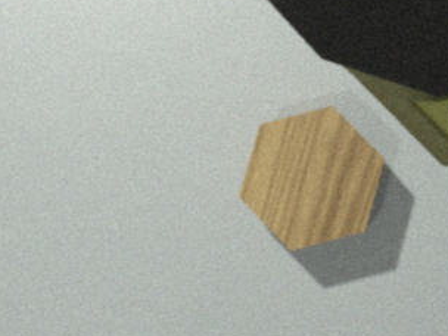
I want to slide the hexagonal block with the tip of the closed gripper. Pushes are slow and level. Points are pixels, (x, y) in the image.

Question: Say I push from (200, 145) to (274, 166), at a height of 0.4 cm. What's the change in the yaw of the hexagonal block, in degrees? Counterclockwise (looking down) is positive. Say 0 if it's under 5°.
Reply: 0
